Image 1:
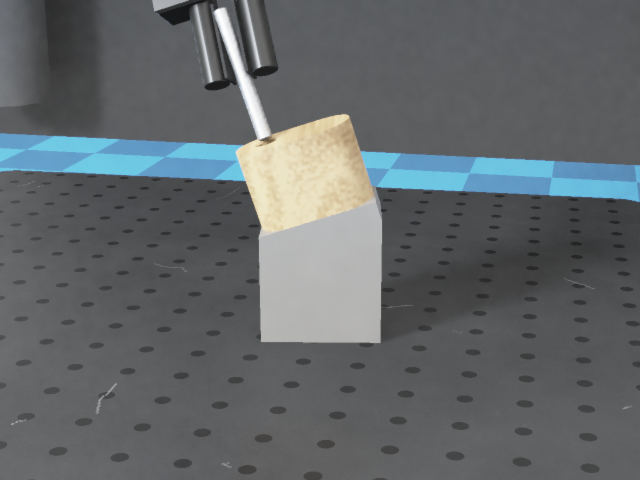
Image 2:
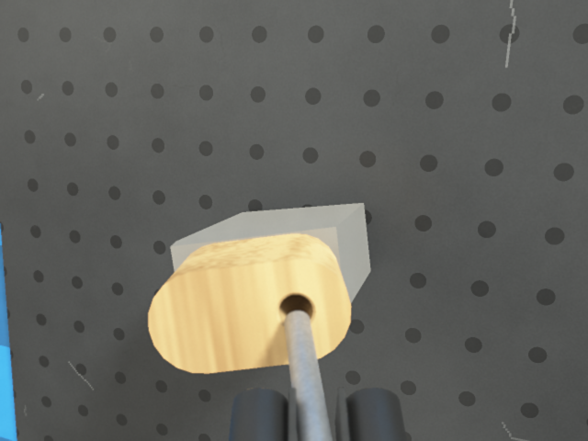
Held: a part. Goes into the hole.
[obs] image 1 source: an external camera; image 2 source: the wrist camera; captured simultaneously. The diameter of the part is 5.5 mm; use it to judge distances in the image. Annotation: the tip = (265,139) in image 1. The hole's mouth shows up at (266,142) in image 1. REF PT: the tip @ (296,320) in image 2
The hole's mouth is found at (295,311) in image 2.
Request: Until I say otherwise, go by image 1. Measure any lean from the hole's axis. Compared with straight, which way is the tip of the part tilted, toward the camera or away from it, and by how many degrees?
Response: Toward the camera, 18°
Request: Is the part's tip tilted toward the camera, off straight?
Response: Yes.
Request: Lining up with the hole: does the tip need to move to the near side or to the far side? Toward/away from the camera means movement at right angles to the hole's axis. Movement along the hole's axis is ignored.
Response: Near side
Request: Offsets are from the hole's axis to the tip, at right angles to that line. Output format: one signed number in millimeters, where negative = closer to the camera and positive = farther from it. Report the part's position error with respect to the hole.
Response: 1.6
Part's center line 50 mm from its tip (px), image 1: (221,11)
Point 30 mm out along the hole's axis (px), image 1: (239,64)
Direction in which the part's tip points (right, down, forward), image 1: [0.33, 0.94, -0.03]
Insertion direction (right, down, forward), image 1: [0.31, 0.91, 0.28]
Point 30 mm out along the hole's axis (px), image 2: (296,373)
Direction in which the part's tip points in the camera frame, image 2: [-0.09, -0.44, 0.89]
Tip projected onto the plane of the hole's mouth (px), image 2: (296,318)
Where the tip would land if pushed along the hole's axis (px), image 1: (266,141)
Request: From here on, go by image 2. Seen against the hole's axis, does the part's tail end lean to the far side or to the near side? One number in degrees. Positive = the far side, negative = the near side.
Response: +17
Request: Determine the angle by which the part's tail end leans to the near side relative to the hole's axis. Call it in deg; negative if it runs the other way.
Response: -17
